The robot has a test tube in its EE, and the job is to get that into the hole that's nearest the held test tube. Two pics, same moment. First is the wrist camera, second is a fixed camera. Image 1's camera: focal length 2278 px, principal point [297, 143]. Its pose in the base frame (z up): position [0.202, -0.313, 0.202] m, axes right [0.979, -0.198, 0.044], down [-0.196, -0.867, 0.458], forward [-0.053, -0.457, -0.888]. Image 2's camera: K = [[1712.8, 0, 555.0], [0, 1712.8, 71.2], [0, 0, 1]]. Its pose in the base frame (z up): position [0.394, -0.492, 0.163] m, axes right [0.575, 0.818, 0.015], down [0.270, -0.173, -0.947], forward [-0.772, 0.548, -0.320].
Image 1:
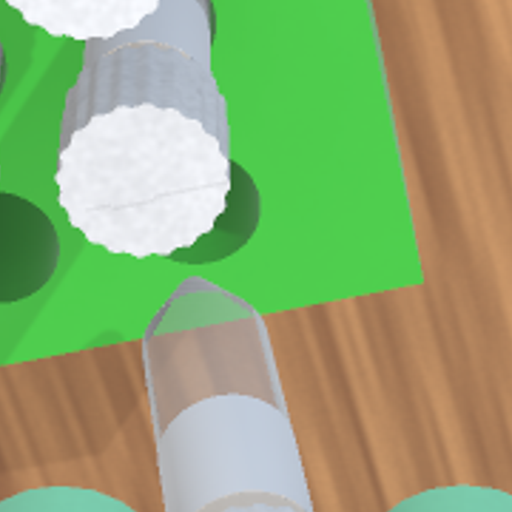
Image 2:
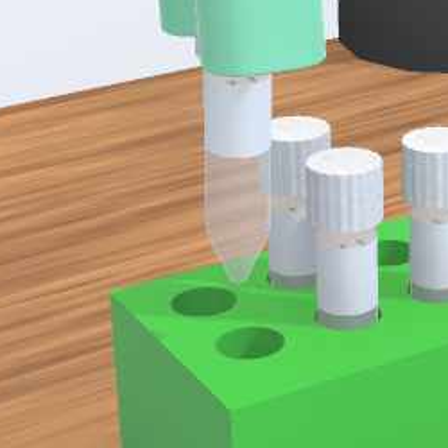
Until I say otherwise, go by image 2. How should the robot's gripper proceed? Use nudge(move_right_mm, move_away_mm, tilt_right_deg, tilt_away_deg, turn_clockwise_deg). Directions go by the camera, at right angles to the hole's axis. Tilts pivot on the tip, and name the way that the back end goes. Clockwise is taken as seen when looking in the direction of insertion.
nudge(1.3, 0.1, -2, 5, 0)

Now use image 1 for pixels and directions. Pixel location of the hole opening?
[196, 208]

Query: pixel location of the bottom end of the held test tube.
[193, 289]

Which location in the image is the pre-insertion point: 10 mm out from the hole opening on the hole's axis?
[196, 272]

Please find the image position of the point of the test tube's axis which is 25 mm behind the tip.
[232, 478]

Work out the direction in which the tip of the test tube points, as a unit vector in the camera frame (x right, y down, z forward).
[-0.14, -0.44, 0.89]

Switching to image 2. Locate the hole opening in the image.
[250, 343]

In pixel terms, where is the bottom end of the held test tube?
[238, 279]

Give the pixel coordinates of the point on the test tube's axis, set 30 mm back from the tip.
[237, 91]

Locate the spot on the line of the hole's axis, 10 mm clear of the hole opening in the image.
[247, 281]

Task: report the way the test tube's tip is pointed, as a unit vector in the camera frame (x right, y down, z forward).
[-0.07, 0.92, 0.40]

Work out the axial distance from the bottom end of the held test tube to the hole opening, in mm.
10.4 mm

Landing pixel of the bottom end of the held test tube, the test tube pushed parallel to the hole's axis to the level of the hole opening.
[241, 343]

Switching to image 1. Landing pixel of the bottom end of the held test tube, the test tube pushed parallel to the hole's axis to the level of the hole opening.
[193, 221]

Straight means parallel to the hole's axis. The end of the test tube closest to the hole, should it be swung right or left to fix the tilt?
It should be swung right.

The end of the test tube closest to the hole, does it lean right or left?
It leans left.
